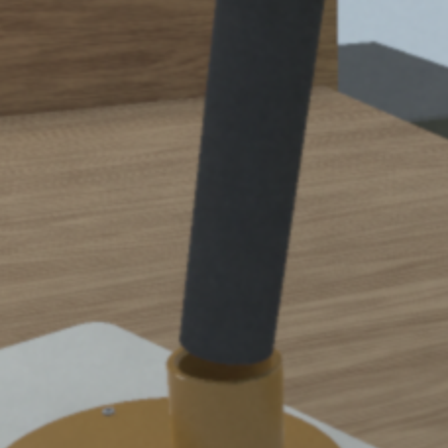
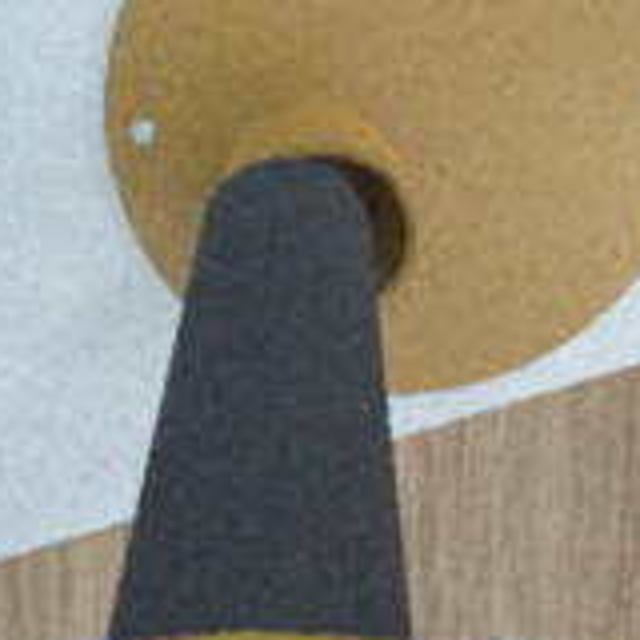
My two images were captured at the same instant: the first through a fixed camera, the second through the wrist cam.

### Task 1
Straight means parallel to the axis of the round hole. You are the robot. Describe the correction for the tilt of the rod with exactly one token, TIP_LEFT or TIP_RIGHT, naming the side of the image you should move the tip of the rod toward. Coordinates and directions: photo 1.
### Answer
TIP_RIGHT
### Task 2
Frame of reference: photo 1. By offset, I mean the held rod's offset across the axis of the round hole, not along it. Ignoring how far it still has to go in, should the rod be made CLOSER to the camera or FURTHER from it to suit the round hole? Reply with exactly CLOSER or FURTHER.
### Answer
FURTHER
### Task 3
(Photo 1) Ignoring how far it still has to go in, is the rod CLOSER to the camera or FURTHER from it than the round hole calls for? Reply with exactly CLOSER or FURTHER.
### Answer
CLOSER
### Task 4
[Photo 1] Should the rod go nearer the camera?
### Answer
No
